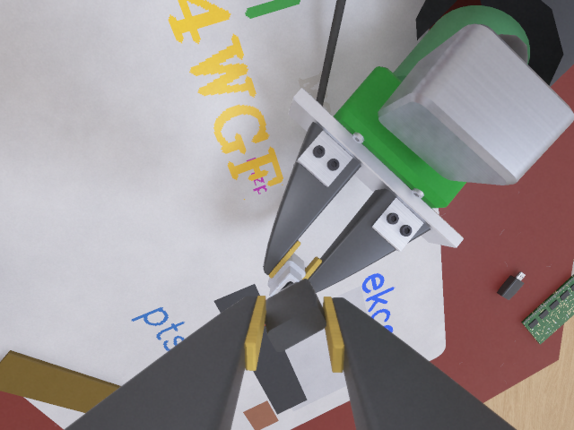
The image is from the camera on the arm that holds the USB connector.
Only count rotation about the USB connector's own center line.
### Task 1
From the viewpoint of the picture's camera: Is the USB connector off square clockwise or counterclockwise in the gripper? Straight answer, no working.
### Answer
counterclockwise

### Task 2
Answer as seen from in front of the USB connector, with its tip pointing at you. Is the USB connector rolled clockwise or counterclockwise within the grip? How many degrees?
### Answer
clockwise, 28.2°
